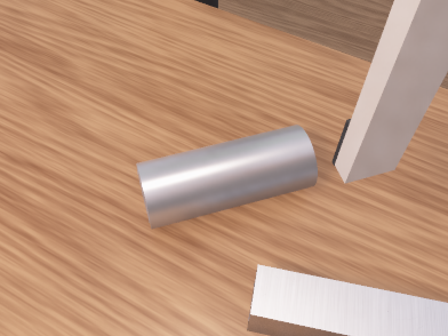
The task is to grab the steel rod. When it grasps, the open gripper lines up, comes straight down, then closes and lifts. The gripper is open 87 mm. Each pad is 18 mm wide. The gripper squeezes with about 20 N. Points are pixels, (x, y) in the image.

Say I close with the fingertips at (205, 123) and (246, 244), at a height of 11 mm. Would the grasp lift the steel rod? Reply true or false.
true
